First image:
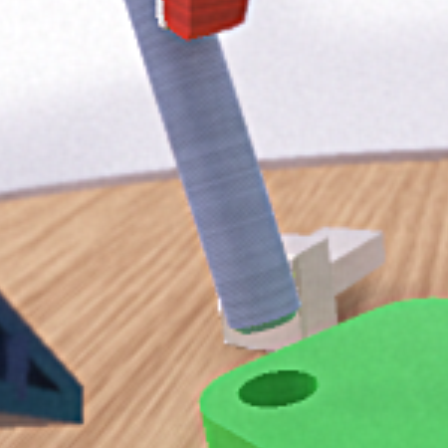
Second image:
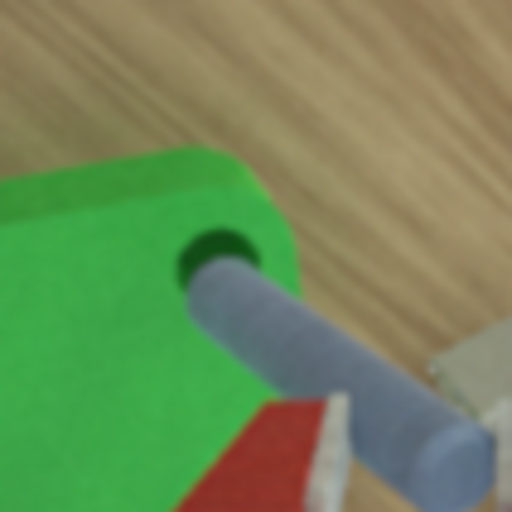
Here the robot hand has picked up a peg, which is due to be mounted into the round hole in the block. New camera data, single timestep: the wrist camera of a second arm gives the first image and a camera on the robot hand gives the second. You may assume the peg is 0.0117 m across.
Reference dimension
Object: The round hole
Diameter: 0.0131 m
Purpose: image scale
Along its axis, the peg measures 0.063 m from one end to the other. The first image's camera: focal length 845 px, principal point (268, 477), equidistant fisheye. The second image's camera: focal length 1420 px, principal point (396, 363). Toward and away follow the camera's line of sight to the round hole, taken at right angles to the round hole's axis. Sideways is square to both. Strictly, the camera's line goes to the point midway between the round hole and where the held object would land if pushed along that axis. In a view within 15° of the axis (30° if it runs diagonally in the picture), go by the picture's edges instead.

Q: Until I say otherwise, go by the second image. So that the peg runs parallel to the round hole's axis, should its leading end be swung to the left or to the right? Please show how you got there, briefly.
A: Leading end at (219, 294)
50 mm back along its center line: (401, 431)
If it were straight, that would be at (315, 469)
The difference has a component of 94.6 px to the right
At about 8.79 px/mm, that's 94.6 / 8.79 = 10.8 mm
Its rear end leans asin(10.8 / 50) = 12° that way, so its leading end points to the left
Answer: Right
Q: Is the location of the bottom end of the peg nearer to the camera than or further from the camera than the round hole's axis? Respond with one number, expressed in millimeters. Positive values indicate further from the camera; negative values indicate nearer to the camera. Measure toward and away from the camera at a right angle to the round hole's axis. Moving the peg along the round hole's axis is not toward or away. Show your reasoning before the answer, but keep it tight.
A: The second image: leading end at (219, 294), round hole at (218, 268)
The first image: leading end at (267, 323), round hole at (277, 388)
Let g be the gap along the axis, d the offset away from the second image's camera, and s the offset to the right in the second image
s ≈ -1.7 mm
In the second image it looks 3.2 mm out along the axis: 0.44 g + 0.9 d + 0.01 s = 3.2
In the first image it looks 10.0 mm out along the axis: 0.9 g + 0.35 d + 0.27 s = 10.0
Solving: g = 12.6 mm, d = -2.6 mm
Answer: -2.6
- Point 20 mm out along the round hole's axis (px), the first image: (260, 271)
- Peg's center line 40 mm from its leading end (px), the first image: (187, 70)
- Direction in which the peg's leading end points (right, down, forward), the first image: [0.29, 0.88, 0.37]
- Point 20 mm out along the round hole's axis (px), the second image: (249, 323)
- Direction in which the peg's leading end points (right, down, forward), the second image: [-0.52, -0.36, 0.78]
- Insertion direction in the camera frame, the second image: [-0.32, -0.44, 0.84]
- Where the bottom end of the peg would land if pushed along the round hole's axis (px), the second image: (201, 261)
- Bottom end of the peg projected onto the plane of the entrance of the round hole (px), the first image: (278, 396)
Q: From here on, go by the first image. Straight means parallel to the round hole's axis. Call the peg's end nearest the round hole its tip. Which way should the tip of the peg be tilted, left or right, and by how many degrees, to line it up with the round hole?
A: Left, 8 degrees
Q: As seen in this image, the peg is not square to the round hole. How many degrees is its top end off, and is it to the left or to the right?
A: 8 degrees, to the left
